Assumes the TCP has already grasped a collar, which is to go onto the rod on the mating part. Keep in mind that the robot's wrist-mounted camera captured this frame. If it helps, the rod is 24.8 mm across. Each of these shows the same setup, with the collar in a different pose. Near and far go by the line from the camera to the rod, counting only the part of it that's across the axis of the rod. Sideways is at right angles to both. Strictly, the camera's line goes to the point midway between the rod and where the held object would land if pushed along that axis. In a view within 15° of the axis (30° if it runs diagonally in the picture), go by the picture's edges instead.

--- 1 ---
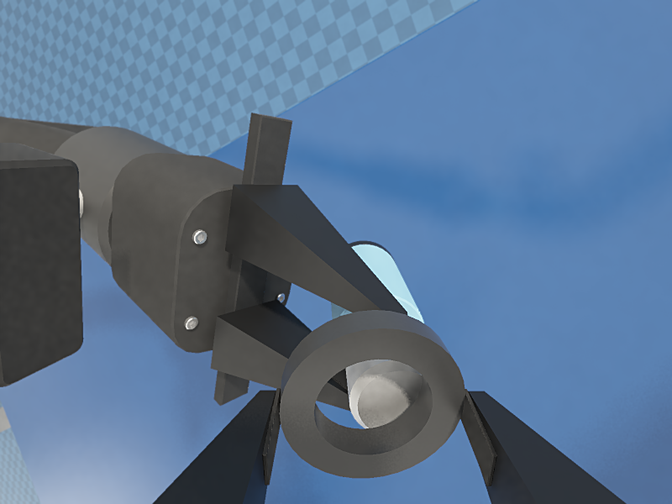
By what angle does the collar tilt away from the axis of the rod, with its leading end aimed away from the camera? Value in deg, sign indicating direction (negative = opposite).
-1
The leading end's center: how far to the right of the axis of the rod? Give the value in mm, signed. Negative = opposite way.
-6.2
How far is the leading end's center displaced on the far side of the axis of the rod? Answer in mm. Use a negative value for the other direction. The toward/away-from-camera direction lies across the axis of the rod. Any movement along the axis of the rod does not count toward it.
-10.3
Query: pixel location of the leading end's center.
(368, 385)
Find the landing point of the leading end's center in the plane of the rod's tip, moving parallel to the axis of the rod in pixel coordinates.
(366, 377)
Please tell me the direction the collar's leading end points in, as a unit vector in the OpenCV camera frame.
[-0.10, -0.35, 0.93]

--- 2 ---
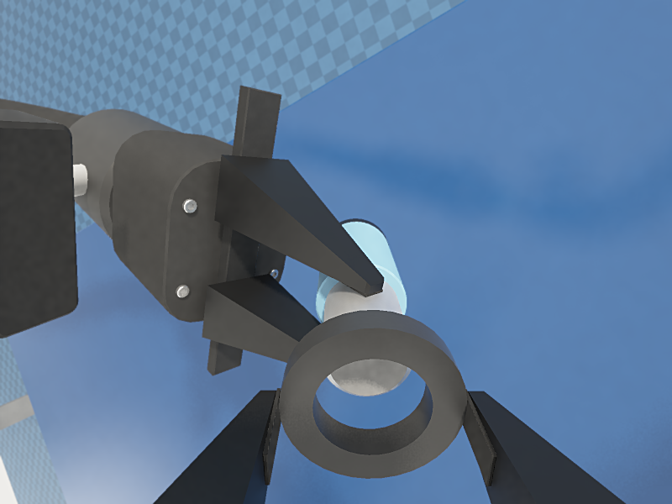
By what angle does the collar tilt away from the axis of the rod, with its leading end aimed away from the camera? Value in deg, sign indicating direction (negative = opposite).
0
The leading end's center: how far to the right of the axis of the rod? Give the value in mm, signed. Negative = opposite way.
-0.2
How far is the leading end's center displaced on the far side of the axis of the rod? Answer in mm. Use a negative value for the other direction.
0.0
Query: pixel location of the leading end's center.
(369, 385)
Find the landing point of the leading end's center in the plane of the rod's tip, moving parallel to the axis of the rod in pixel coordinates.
(367, 363)
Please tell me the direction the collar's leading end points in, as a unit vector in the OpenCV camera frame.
[0.01, -0.35, 0.94]

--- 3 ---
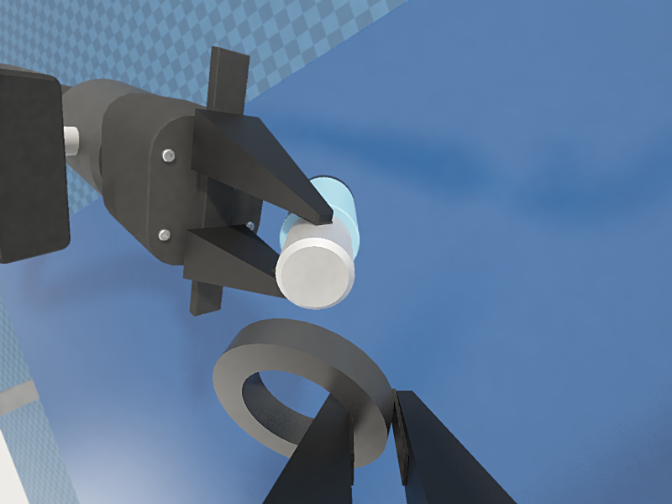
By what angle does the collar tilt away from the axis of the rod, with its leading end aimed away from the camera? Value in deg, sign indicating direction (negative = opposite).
-14
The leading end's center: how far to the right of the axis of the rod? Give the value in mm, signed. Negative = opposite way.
+1.6
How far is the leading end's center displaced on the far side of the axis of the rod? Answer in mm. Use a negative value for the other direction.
+11.8
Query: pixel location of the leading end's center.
(308, 384)
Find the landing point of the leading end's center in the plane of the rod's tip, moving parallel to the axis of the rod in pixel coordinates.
(316, 311)
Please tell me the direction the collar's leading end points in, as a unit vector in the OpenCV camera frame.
[0.31, -0.53, 0.79]

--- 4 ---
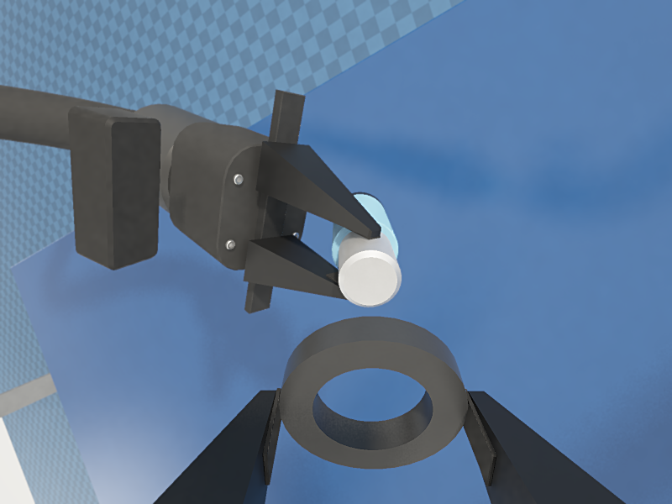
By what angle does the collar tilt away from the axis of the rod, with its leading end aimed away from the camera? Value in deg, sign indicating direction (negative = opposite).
-7
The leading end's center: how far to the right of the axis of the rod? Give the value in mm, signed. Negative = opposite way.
-4.2
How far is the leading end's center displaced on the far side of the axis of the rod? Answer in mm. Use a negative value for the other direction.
-3.5
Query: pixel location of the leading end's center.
(370, 384)
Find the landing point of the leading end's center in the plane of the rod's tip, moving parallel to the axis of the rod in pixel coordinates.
(358, 275)
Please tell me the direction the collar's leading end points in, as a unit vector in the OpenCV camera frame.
[0.04, -0.48, 0.88]

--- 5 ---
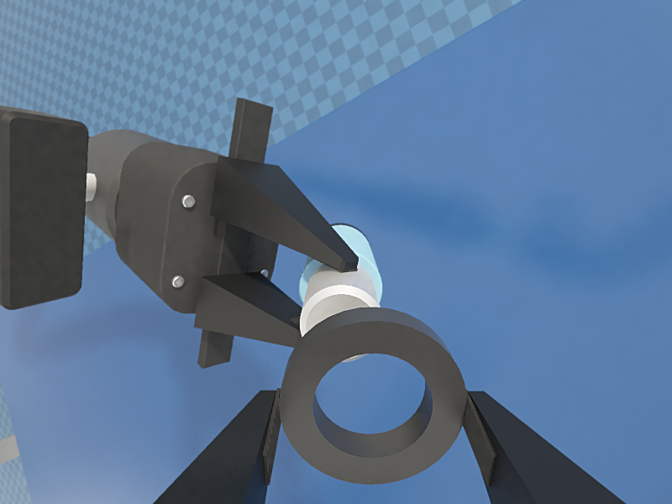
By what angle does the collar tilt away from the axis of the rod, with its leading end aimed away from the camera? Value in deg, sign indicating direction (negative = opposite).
0
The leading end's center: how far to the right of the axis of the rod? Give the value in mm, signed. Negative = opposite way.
+6.2
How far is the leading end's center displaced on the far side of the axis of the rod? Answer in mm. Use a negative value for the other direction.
+5.9
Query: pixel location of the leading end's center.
(369, 386)
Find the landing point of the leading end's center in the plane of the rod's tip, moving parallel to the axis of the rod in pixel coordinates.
(364, 344)
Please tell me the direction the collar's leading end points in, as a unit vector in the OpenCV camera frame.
[0.00, -0.25, 0.97]

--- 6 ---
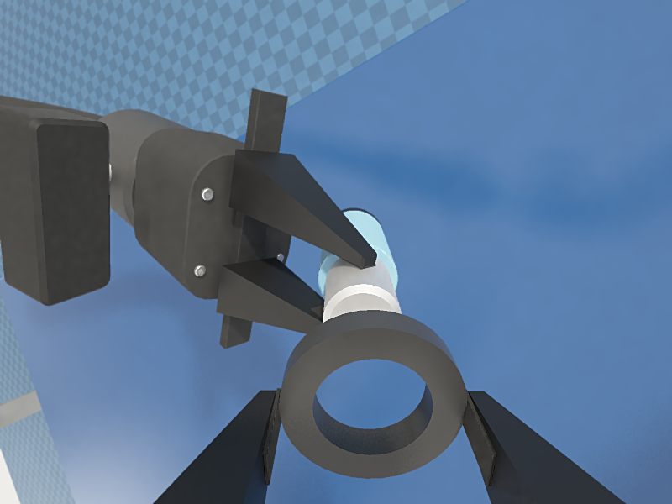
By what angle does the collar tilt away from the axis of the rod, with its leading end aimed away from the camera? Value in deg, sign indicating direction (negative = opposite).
0
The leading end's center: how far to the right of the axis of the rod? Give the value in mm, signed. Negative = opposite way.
0.0
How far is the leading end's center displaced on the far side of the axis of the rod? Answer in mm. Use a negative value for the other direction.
0.0
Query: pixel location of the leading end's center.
(369, 385)
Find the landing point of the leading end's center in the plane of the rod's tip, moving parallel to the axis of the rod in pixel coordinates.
(362, 323)
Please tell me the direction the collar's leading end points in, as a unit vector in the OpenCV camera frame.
[0.01, -0.35, 0.94]

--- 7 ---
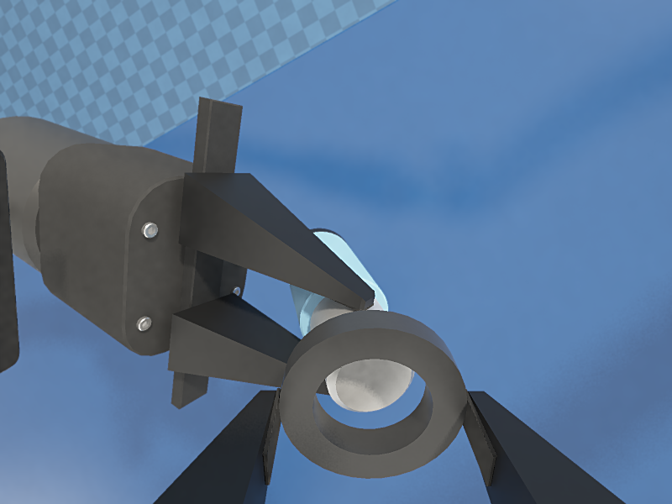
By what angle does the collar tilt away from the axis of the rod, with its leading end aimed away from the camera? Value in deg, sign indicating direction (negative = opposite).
+5
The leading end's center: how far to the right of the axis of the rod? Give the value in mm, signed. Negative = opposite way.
-1.6
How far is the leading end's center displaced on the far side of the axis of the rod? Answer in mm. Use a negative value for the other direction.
-5.4
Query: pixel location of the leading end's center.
(369, 385)
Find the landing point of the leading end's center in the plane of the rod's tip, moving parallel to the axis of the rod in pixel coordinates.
(361, 367)
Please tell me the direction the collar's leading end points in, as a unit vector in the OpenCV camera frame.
[0.01, -0.35, 0.94]

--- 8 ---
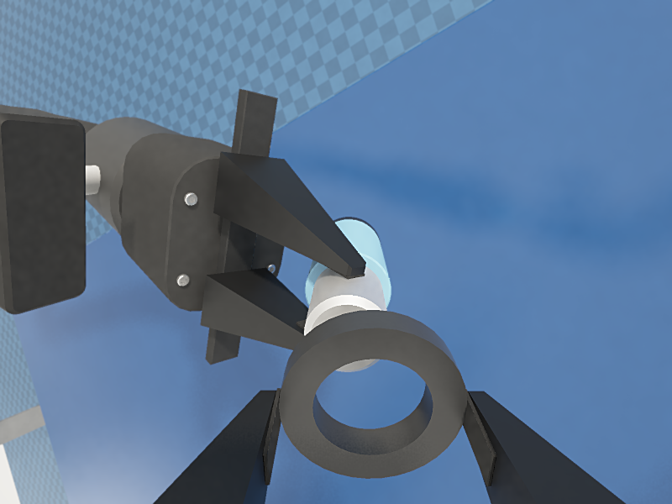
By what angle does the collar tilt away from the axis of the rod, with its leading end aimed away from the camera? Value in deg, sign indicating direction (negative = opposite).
-3
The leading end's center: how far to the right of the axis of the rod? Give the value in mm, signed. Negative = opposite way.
+5.5
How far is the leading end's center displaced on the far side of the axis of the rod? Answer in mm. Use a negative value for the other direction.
+3.1
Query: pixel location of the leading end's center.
(369, 385)
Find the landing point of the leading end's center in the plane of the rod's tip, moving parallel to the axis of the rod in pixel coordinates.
(367, 347)
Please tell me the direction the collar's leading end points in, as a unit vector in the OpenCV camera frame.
[0.01, -0.35, 0.94]
